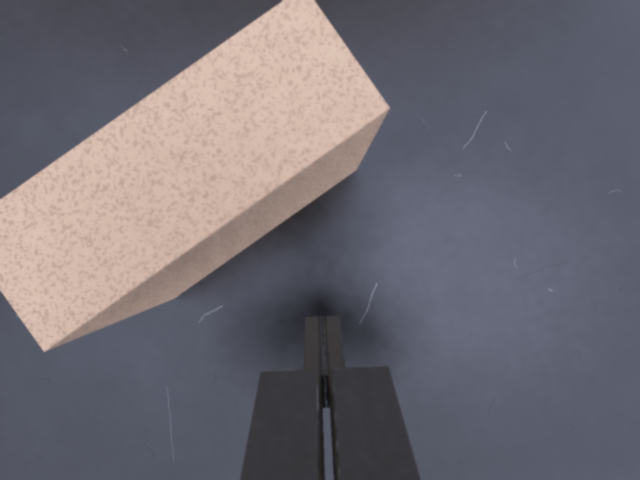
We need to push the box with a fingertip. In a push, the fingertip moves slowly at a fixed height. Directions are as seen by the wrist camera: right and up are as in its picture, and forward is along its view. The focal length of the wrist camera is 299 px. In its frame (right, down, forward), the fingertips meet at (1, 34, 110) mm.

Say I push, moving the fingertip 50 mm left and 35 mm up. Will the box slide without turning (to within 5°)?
No.

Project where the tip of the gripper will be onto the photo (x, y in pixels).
(186, 236)
